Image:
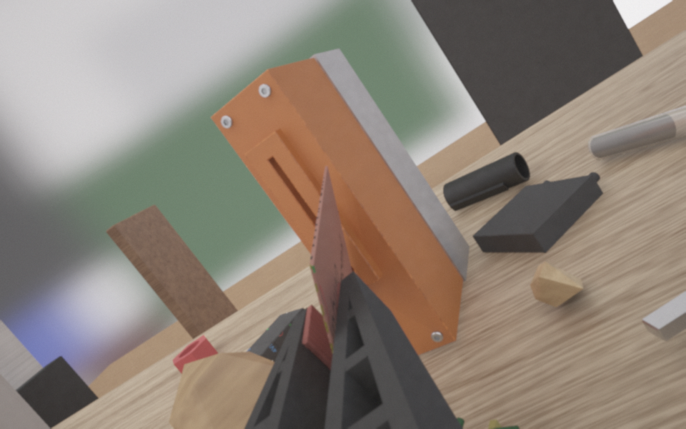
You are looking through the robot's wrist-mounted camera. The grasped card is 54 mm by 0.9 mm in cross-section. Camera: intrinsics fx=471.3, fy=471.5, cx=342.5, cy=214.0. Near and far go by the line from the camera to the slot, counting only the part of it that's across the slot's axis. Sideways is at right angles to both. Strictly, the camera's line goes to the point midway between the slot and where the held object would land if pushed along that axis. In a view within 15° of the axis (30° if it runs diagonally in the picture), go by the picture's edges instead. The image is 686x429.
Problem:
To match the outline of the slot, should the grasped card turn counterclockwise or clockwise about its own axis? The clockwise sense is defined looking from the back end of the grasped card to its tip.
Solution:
Counterclockwise
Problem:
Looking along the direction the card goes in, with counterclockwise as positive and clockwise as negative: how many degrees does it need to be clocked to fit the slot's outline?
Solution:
23°
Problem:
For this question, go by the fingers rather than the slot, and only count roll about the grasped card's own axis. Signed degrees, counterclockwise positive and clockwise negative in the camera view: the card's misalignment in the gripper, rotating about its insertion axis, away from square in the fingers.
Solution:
-29°
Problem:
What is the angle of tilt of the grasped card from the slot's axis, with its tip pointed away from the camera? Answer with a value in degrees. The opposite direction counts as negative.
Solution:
13
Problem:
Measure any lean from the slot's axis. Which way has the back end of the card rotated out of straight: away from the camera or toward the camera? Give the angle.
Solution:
Toward the camera, 13°
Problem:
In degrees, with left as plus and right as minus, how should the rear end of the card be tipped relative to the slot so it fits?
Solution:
+11°
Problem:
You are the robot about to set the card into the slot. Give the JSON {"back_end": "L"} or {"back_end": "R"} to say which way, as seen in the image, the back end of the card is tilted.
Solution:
{"back_end": "R"}
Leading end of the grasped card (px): (342,233)
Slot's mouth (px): (312,217)
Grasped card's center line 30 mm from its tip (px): (342,266)
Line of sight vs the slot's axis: 31 degrees
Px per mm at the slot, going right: 2.6
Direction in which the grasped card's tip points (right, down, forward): [0.00, -0.32, 0.95]
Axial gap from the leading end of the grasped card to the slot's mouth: 1.7 mm
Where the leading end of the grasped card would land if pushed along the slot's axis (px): (343,231)
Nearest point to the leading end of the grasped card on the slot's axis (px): (311,219)
